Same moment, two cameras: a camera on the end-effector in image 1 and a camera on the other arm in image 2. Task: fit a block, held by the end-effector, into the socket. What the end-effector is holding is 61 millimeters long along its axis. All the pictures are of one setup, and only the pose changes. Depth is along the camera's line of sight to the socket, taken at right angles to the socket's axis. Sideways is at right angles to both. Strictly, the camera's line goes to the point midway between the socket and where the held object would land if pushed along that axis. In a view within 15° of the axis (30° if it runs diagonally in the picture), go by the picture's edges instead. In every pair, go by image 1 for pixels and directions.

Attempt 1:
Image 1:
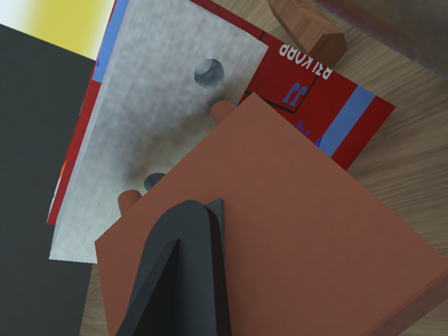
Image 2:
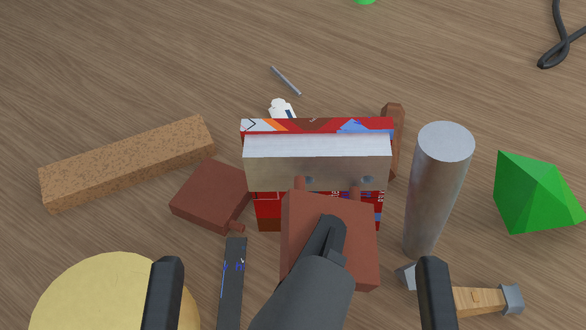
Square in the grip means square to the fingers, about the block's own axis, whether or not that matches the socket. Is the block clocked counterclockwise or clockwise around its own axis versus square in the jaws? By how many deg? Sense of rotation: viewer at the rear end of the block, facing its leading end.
0°
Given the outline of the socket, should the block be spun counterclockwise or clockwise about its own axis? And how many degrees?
24° counterclockwise
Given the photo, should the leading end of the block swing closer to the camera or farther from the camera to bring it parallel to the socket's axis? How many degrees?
5° farther
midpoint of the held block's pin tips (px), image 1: (173, 155)
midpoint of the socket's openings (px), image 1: (181, 133)
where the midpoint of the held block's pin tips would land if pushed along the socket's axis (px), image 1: (172, 151)

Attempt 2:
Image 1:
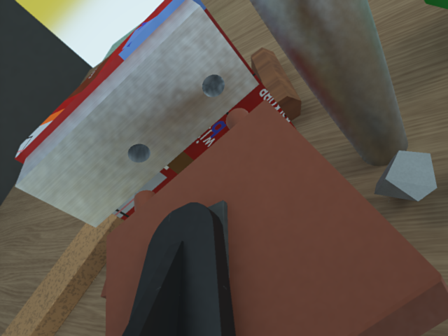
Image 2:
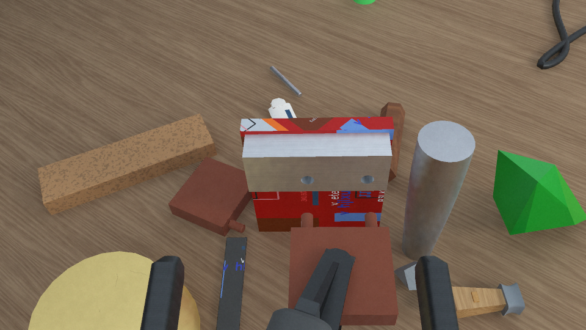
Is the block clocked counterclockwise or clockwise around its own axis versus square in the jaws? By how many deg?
0°
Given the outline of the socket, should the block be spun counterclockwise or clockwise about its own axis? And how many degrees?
0°
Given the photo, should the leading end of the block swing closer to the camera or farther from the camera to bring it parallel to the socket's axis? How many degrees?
0°
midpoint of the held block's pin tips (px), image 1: (189, 159)
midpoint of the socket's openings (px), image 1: (175, 120)
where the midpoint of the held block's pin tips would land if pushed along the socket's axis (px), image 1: (175, 120)

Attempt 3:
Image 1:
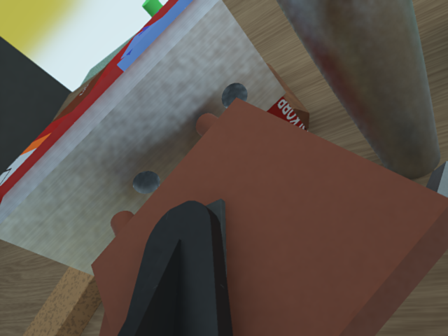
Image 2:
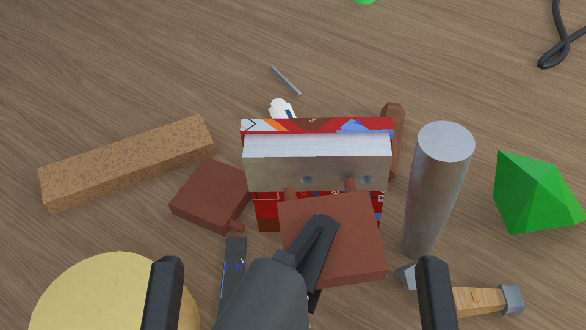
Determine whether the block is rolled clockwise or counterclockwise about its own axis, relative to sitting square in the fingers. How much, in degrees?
0°
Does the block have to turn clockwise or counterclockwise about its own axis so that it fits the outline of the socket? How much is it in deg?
0°
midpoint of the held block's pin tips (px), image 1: (164, 171)
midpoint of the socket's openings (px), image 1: (189, 140)
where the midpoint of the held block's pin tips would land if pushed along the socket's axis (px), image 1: (161, 165)

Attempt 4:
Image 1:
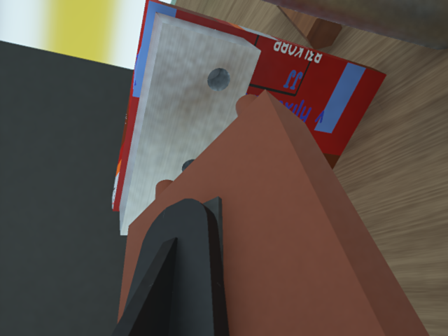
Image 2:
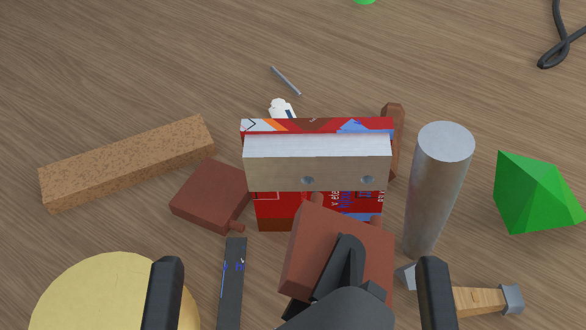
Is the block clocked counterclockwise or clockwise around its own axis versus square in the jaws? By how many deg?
11° counterclockwise
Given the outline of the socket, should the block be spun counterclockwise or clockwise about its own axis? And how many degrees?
23° counterclockwise
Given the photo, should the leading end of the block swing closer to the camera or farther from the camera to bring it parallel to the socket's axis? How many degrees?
3° farther
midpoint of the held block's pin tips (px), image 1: (203, 149)
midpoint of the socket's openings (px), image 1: (204, 127)
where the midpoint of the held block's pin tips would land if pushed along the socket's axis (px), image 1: (187, 112)
